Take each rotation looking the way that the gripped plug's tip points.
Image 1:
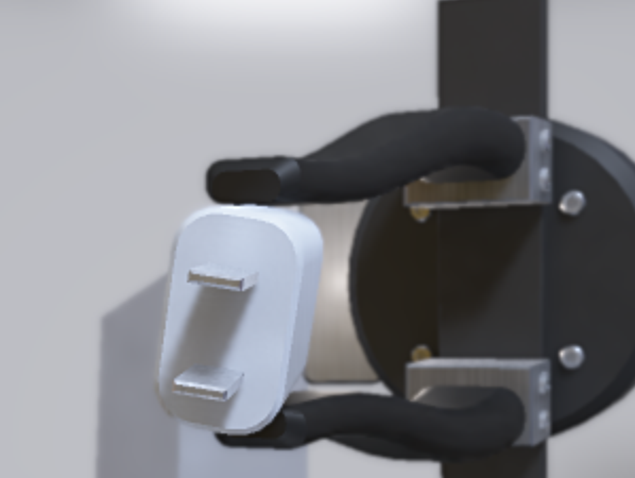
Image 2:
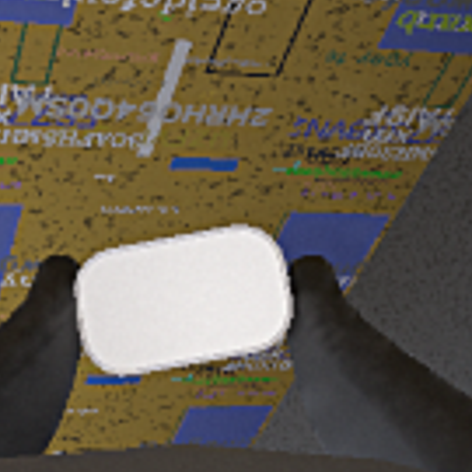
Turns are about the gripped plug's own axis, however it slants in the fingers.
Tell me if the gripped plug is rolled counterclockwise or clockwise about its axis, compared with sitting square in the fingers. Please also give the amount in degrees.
Counterclockwise, 10 degrees

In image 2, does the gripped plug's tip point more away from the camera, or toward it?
Away

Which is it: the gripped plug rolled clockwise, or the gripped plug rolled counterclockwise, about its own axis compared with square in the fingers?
Counterclockwise
